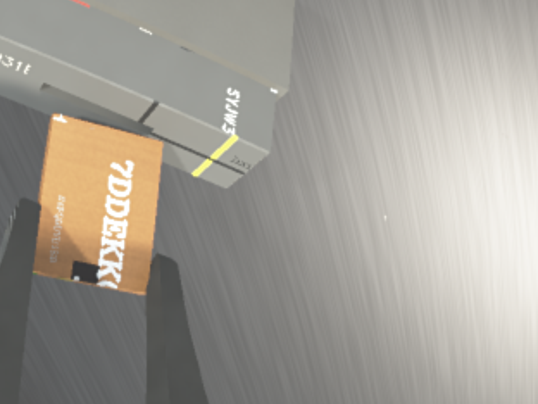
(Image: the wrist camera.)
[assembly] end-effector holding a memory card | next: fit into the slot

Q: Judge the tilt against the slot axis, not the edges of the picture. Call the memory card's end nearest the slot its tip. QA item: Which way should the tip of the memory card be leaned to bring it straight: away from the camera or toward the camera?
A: The tip should be leaned 12.8° away from the camera.

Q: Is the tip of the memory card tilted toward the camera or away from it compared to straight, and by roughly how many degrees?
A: Toward the camera, 12.8°

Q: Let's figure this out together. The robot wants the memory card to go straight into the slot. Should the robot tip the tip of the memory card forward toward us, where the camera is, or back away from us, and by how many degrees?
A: Back away from us, 12.8 degrees.

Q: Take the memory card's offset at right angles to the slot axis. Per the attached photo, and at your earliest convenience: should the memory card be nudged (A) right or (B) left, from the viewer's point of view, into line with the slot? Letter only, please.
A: B

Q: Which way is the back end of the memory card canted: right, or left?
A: It's canted right.

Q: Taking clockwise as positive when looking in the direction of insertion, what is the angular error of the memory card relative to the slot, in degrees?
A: 2.3°

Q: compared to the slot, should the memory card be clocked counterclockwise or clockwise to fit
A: counterclockwise
